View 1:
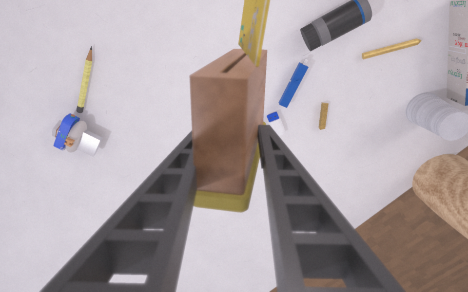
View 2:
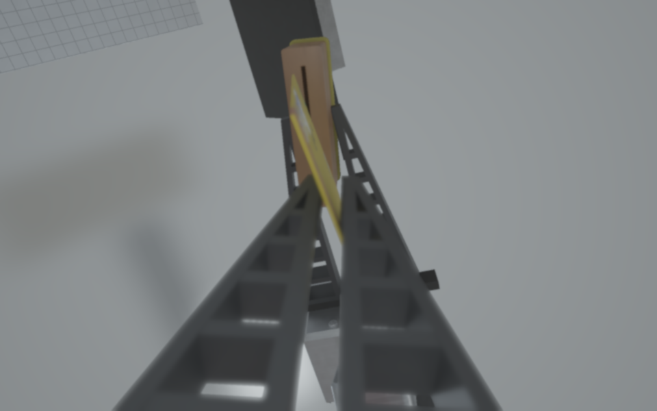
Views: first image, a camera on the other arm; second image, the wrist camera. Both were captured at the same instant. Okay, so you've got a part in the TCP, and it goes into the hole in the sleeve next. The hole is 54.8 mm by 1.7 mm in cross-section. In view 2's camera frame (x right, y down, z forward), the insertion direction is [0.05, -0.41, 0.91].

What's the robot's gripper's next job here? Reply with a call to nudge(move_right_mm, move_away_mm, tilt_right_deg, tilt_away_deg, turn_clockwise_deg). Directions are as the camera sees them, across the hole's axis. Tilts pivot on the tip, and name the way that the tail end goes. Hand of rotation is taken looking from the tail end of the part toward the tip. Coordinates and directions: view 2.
nudge(-3.0, -0.1, -6, 4, 15)
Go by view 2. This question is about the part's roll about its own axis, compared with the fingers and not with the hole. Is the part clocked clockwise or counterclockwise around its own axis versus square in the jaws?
Counterclockwise
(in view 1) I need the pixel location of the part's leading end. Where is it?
[246, 53]
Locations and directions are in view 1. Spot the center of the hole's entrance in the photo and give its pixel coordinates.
[238, 59]
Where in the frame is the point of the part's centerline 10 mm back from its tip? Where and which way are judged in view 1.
[250, 23]
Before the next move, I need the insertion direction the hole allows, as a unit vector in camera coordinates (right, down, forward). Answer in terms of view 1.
[-0.01, 0.92, 0.40]
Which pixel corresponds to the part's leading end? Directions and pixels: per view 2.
[316, 137]
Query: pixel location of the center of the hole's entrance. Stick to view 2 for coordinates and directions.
[310, 133]
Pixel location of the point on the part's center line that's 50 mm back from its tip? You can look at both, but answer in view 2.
[324, 175]
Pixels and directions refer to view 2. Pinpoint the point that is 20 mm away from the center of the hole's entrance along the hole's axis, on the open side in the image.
[305, 147]
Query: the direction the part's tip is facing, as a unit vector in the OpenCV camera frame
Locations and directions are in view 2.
[-0.07, -0.38, 0.92]
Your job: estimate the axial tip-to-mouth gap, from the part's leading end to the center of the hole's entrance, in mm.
2.3 mm
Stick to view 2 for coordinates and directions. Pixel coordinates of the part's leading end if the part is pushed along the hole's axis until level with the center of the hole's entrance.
[317, 136]
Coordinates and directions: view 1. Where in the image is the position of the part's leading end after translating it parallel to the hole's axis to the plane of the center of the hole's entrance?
[245, 60]
